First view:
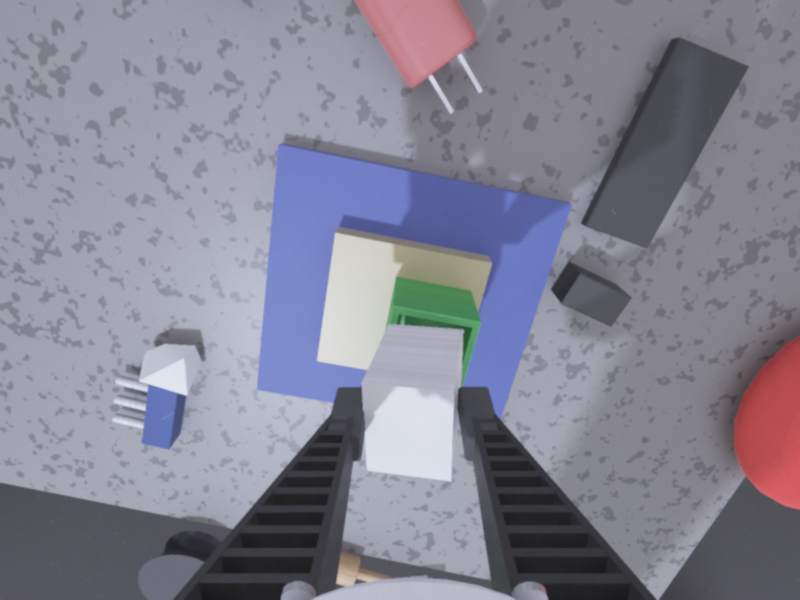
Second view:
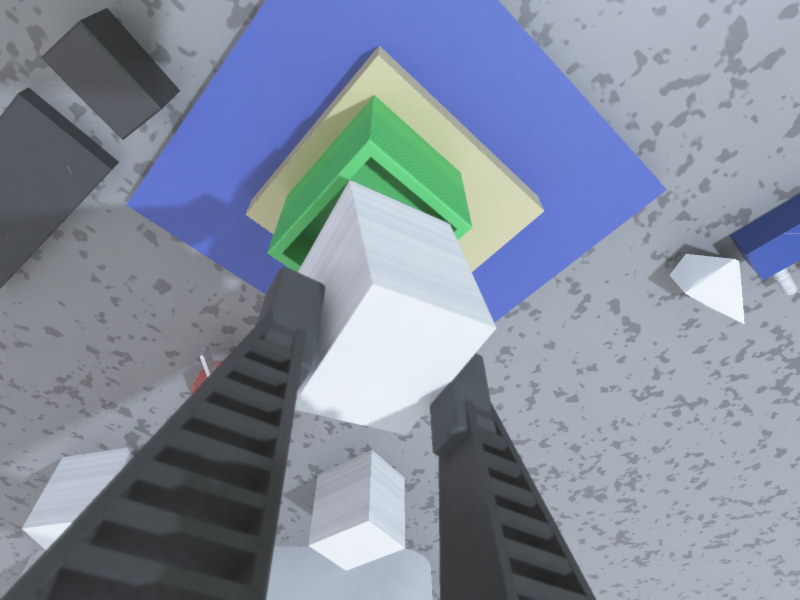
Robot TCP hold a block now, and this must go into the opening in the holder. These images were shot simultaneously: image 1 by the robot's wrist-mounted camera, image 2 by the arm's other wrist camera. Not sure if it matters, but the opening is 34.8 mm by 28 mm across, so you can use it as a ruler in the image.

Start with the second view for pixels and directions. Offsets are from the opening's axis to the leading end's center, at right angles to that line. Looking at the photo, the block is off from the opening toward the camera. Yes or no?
No

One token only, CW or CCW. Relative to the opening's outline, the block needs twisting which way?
CW

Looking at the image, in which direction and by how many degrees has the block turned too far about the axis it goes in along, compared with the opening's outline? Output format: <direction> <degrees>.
counterclockwise 11.7

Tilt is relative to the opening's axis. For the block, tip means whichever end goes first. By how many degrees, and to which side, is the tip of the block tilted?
9.9° to the left

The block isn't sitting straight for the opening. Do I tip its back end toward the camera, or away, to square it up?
Toward
